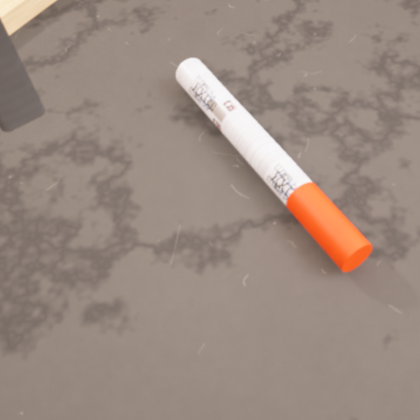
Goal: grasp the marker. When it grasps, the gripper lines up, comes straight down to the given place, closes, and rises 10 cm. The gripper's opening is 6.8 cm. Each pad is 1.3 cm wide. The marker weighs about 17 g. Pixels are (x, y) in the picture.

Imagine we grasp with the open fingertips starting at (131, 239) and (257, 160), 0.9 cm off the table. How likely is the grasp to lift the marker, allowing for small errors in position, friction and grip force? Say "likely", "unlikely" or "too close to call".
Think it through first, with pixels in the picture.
Way in: a finger hits the marker at (256, 136).
Answer: unlikely
